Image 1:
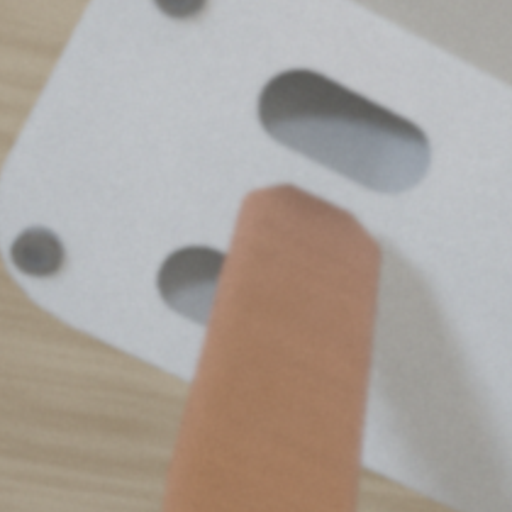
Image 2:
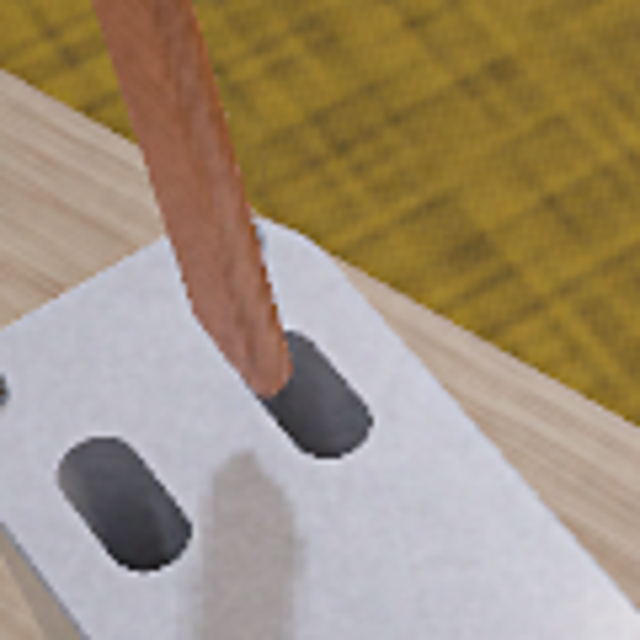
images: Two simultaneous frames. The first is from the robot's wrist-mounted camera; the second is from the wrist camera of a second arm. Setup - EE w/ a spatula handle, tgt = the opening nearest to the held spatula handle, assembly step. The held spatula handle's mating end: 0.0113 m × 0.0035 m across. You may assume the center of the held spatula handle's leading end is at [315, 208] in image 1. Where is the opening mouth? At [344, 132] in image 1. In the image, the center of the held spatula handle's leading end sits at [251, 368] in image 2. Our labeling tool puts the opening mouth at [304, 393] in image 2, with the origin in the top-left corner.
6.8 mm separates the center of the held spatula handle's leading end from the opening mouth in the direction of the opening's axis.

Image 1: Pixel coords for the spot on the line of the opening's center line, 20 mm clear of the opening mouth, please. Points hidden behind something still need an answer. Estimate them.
[326, 247]
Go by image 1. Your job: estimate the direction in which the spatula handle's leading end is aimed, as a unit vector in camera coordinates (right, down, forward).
[-0.02, -0.38, 0.93]
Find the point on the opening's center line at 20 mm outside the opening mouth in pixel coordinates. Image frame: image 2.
[263, 239]
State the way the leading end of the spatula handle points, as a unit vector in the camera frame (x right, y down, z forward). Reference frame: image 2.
[0.02, 0.47, 0.88]
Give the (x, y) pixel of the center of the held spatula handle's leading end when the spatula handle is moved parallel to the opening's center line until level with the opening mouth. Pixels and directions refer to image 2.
[266, 417]
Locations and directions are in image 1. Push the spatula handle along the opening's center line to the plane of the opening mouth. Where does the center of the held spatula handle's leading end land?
[322, 171]
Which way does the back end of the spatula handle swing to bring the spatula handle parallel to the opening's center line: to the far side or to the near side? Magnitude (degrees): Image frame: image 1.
0°
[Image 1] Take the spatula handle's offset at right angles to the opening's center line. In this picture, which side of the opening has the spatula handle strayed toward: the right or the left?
It has strayed toward the left.
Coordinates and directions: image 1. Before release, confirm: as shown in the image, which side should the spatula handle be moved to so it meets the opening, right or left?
Right
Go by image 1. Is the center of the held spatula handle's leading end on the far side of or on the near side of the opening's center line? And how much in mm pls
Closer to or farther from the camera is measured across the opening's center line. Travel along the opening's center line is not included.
3.7 mm to the far side
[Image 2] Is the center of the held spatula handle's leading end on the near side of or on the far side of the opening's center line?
near side
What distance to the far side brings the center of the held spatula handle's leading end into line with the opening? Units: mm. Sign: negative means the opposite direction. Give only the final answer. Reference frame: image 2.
1.4
